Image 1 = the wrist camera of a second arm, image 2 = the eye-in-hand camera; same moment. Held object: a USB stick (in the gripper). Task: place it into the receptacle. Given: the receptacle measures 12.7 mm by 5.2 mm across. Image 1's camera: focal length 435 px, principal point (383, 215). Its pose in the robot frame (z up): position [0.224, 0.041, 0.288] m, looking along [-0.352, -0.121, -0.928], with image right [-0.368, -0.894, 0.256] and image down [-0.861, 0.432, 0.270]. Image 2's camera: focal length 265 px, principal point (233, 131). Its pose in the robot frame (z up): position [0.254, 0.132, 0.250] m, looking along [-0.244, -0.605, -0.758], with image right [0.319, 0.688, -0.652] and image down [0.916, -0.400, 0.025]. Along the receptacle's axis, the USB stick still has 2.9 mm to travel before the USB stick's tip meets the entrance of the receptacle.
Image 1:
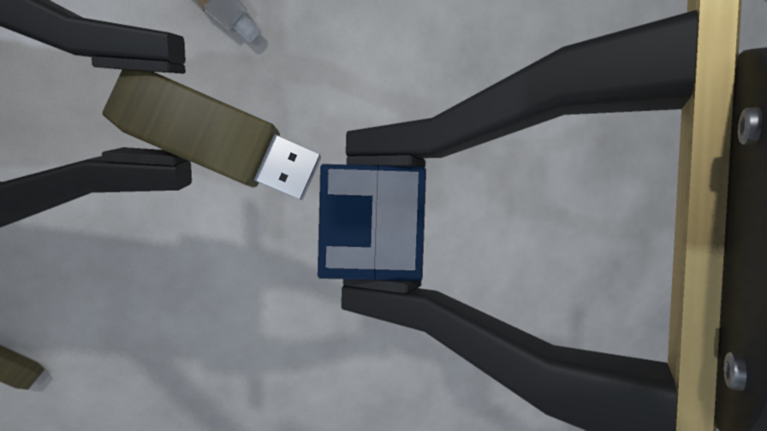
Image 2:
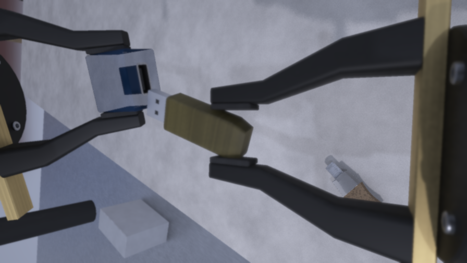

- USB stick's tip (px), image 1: (311, 177)
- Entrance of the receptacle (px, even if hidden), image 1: (323, 219)
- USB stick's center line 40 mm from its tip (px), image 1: (155, 110)
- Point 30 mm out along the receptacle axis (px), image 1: (200, 216)
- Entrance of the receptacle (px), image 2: (144, 79)
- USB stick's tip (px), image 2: (150, 101)
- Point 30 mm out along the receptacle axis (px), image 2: (200, 73)
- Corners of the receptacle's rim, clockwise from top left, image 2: (137, 64), (146, 64), (151, 92), (143, 93)
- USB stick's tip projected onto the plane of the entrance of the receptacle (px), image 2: (145, 102)
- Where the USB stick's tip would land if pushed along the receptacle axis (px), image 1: (323, 178)
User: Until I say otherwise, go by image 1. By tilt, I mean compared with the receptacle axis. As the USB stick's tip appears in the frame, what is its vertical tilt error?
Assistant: Tip tilted down
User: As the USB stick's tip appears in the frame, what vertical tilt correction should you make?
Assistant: Tip tilted up
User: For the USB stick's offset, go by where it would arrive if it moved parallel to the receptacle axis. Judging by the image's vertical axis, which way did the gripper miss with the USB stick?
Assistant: Up
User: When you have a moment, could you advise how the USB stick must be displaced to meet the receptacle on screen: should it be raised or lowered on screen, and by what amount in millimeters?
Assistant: Lowered, 10.1 mm
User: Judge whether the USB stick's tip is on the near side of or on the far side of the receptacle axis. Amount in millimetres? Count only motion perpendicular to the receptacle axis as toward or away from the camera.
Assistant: Near side, 2.0 mm
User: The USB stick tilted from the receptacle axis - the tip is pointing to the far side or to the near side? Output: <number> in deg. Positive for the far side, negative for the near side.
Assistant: 1
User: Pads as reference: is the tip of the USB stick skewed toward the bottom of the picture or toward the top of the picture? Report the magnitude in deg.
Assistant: Down, 19 degrees
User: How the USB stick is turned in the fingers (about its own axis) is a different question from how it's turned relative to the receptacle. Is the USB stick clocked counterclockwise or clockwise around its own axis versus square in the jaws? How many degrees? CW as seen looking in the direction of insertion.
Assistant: Counterclockwise, 18 degrees
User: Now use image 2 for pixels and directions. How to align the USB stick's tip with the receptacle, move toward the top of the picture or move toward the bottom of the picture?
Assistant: Up
